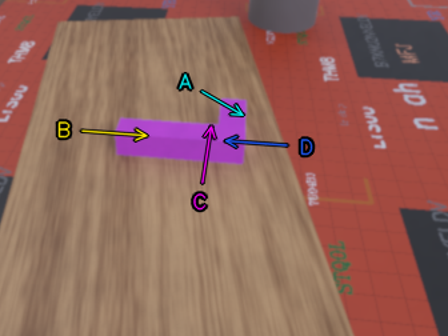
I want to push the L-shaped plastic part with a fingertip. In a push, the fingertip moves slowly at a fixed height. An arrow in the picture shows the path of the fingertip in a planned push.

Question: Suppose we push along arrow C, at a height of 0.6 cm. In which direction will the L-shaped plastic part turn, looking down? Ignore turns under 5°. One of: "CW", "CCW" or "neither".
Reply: CCW
